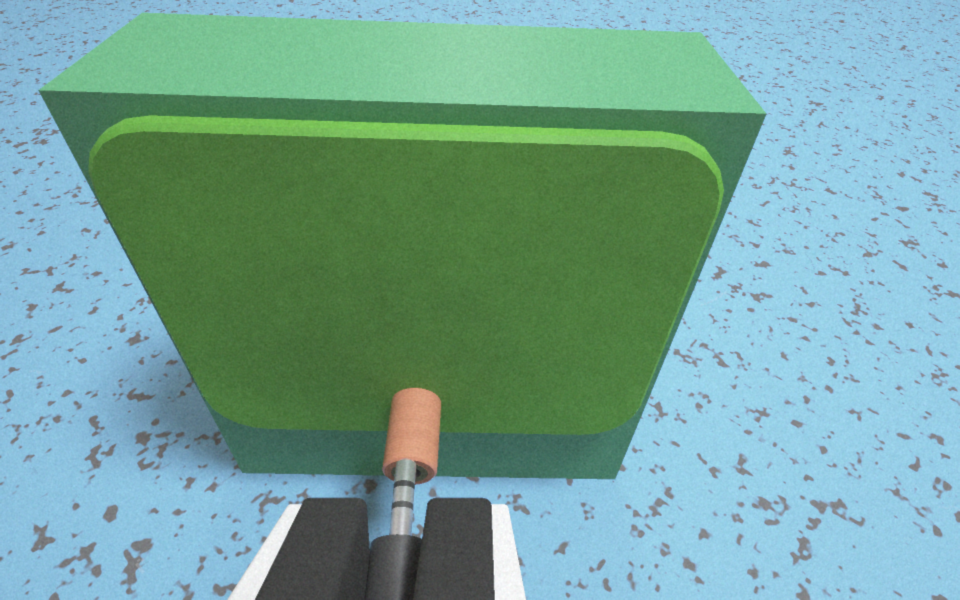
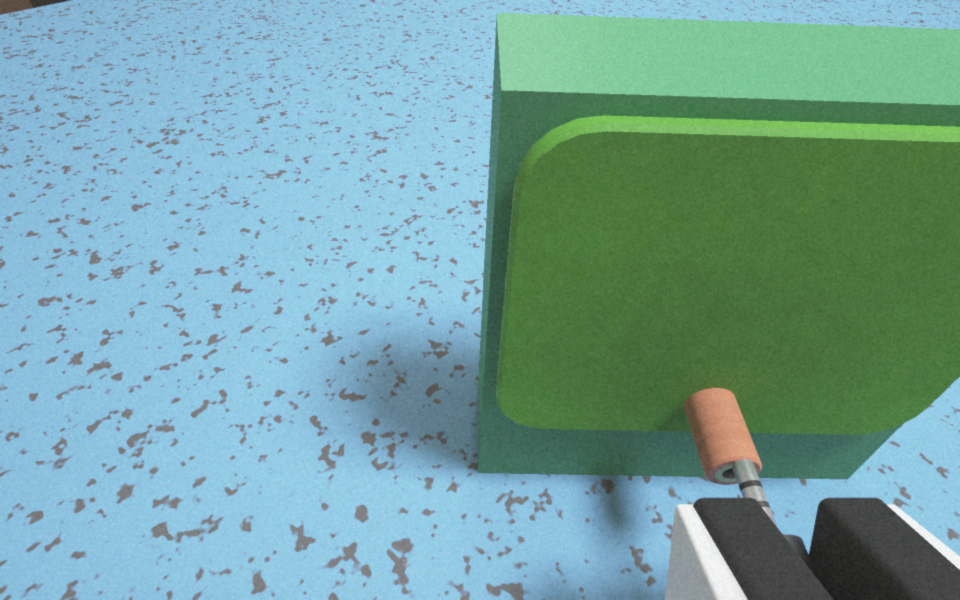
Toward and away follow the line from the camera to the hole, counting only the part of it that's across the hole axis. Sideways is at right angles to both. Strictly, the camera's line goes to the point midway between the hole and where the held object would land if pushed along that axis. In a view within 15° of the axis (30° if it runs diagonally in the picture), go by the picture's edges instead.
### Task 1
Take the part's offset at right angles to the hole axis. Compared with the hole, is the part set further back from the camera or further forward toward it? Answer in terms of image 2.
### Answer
Further forward
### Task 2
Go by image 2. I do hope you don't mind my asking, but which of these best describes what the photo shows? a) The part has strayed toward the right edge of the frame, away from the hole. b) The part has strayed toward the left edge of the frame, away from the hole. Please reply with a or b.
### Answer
a
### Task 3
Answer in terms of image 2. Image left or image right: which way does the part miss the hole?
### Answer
Image right
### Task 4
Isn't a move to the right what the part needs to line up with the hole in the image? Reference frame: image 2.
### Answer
No
